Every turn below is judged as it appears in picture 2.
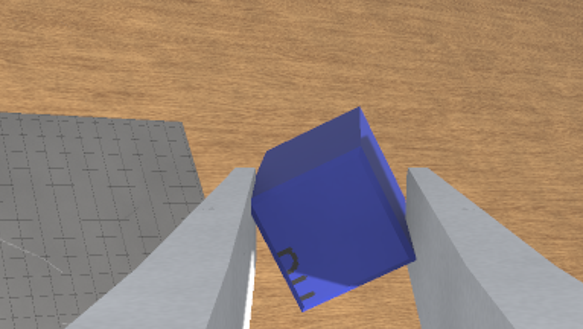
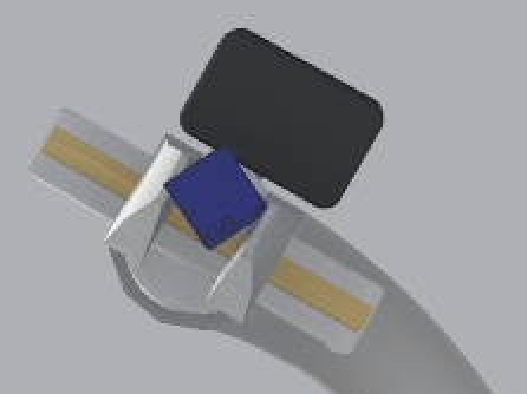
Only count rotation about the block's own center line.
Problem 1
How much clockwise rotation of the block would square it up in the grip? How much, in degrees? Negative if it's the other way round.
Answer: -27
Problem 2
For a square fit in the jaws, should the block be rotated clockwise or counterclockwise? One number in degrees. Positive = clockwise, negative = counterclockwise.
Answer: -27
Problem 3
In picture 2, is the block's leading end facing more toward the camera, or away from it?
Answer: toward
